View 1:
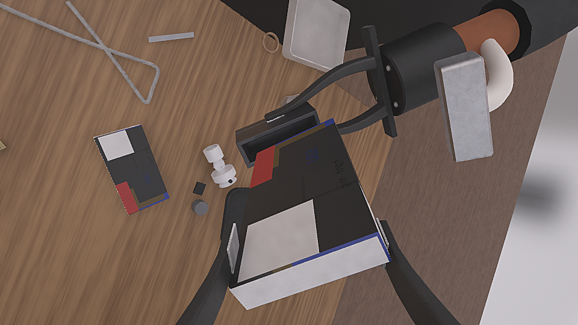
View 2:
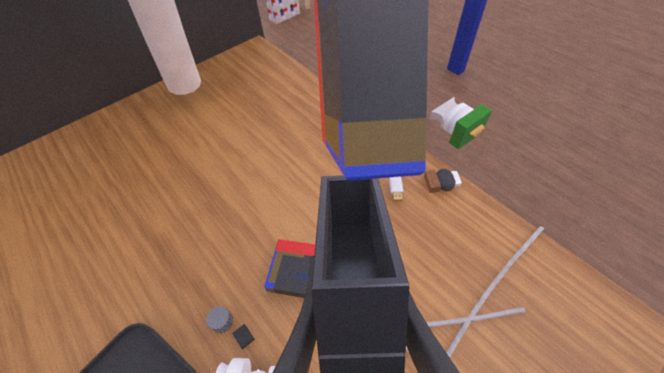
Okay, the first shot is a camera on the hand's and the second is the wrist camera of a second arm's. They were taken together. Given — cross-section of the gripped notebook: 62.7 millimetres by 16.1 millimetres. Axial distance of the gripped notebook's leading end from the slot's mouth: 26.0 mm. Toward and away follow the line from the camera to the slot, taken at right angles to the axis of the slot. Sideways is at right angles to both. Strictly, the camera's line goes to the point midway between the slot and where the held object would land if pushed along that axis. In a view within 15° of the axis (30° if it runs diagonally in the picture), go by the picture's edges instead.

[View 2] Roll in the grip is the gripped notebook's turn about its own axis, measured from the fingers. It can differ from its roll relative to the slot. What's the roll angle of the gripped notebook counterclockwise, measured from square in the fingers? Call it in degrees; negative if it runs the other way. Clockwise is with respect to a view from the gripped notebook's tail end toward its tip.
24

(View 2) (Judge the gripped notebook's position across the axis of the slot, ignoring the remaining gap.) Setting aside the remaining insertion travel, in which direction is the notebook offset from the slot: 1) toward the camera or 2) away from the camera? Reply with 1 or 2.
1

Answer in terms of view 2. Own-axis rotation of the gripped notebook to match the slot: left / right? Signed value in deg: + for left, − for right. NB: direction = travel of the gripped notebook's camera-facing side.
7

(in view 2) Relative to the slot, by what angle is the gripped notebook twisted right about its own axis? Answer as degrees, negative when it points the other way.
7

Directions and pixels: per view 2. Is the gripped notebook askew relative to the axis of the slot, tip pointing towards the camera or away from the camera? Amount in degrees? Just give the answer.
towards, 10°
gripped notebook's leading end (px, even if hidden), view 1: [298, 144]
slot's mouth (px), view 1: [281, 140]
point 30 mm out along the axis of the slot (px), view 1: [287, 153]
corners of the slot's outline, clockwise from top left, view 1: [241, 145], [313, 115], [319, 134], [250, 163]
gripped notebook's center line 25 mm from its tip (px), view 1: [299, 159]
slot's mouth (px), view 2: [353, 215]
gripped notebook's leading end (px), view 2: [358, 154]
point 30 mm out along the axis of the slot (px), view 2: [350, 130]
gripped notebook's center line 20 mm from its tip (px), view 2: [355, 81]
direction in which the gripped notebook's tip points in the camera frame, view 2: [0.05, 0.96, 0.26]
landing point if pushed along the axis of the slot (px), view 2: [359, 231]
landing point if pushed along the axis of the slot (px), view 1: [292, 133]

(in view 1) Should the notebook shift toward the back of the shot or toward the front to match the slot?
Toward the back

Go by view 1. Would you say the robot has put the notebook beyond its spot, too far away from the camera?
No

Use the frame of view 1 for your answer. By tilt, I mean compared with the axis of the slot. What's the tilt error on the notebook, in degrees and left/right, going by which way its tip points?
10° right
